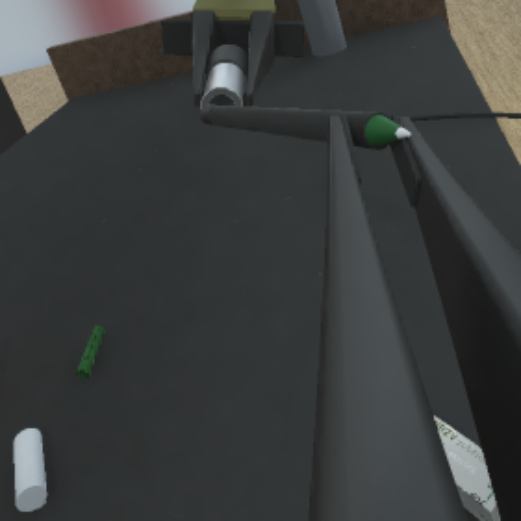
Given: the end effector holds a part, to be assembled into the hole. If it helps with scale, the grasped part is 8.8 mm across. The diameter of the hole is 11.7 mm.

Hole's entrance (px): (221, 106)
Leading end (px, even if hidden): (208, 114)
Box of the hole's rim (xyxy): [209, 95, 234, 117]
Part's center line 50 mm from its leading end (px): (251, 118)
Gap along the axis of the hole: 0.010 m
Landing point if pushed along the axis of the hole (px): (210, 105)
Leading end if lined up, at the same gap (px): (220, 115)
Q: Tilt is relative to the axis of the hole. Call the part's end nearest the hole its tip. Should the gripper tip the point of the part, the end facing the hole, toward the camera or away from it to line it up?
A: Toward the camera
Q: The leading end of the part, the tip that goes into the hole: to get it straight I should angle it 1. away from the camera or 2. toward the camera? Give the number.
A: 2
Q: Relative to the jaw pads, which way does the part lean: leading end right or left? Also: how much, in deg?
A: Left, 23°
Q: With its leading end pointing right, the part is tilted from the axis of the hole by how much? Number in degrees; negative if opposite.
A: -19
